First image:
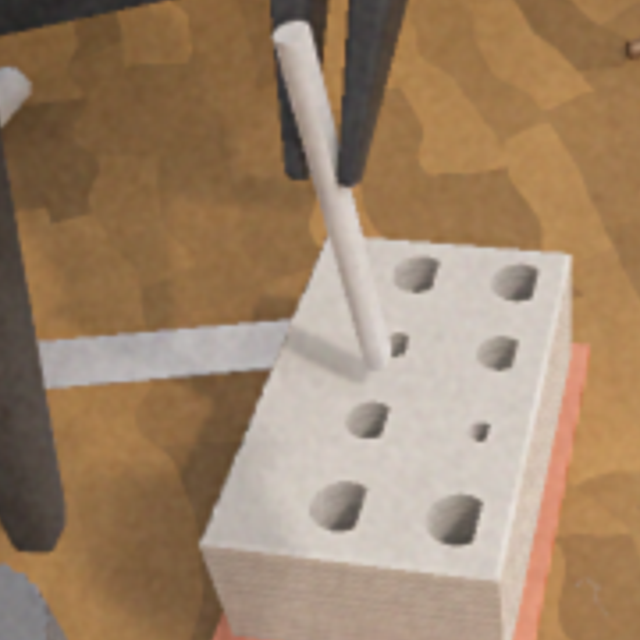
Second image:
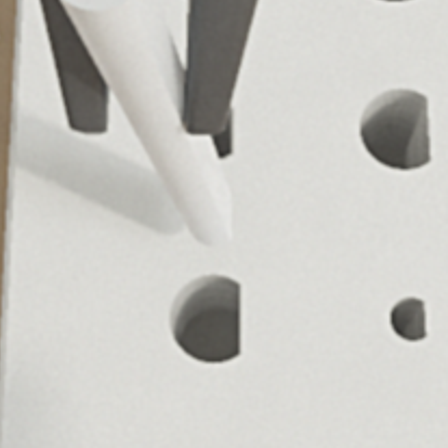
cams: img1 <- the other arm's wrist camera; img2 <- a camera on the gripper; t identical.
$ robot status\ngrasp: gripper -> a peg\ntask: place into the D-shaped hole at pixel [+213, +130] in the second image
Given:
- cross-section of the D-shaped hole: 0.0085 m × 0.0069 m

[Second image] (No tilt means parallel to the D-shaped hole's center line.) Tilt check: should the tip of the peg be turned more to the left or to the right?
left
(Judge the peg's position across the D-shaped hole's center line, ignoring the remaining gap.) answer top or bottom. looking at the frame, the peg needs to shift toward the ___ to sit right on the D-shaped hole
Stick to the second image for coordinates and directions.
top
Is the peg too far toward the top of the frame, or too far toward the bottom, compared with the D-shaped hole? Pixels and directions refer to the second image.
Too far toward the bottom
